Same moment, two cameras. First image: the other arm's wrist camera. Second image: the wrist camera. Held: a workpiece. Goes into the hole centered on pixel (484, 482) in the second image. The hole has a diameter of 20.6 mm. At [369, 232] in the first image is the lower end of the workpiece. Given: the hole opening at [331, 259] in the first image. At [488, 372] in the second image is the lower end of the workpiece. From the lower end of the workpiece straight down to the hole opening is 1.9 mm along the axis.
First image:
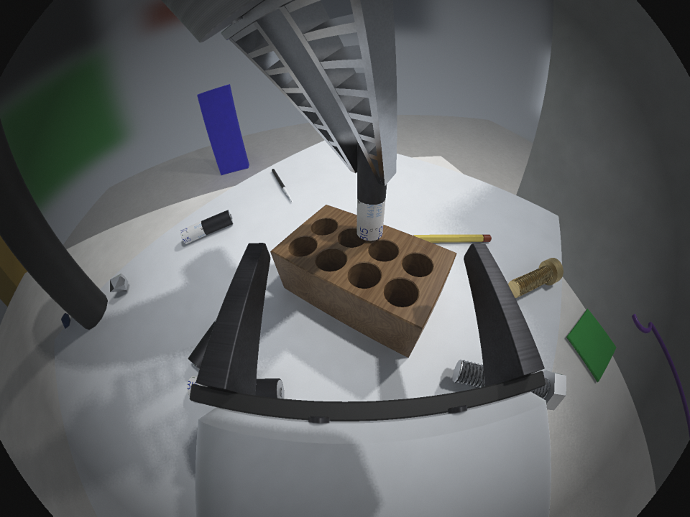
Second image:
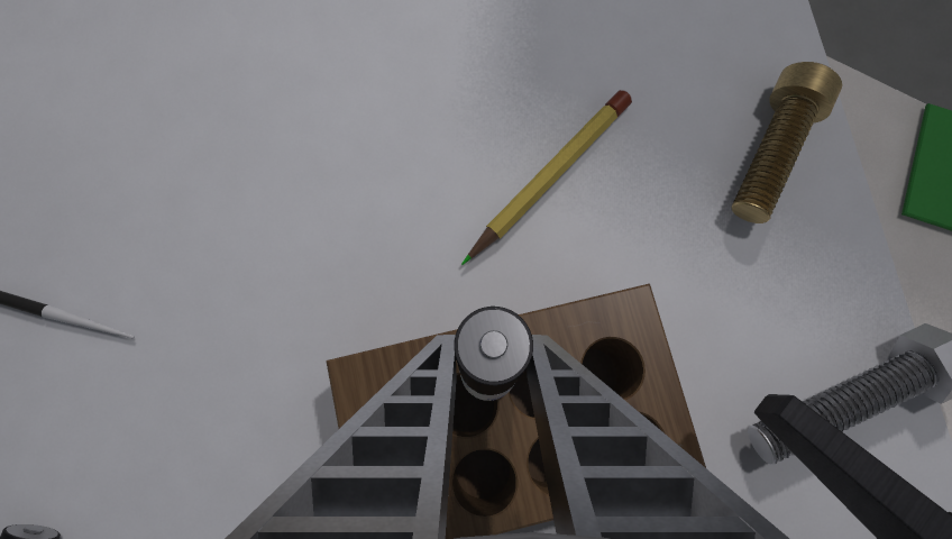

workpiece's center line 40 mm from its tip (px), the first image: [372, 182]
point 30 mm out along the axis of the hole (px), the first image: [326, 222]
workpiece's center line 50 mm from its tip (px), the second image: [492, 353]
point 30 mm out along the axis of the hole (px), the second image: [485, 496]
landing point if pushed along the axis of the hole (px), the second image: [488, 372]
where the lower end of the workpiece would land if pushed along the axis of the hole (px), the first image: [369, 234]
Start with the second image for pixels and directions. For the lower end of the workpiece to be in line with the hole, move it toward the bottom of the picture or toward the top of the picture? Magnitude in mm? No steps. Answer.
down, 35 mm
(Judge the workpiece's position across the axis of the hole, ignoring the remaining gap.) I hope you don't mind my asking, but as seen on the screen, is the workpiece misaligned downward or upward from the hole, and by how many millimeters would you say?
Upward, 35 mm
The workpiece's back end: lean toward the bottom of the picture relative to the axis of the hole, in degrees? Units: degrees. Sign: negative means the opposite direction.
-2
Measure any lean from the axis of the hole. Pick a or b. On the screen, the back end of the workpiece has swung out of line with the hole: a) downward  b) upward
b
